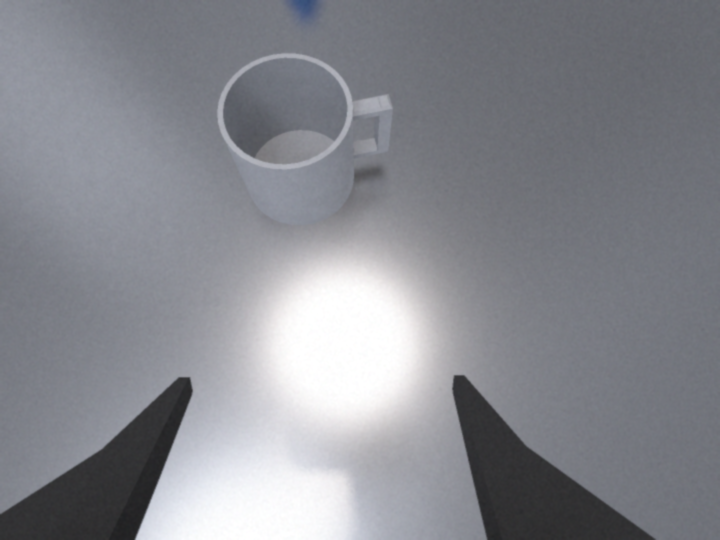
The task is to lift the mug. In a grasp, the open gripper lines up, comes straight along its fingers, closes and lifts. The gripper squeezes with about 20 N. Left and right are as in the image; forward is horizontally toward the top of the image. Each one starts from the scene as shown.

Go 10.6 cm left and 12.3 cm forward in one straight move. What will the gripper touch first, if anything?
Nothing

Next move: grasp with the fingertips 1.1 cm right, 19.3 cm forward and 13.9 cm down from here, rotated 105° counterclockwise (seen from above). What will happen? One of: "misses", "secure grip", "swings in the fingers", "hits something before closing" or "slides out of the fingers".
misses

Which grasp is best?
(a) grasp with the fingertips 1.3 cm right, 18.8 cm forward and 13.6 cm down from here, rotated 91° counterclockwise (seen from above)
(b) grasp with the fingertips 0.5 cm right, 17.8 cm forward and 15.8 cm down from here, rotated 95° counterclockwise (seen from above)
(b)

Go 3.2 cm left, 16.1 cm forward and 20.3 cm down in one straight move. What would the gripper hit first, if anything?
The mug

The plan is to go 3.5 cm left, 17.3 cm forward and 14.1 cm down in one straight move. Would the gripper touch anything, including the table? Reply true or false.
true
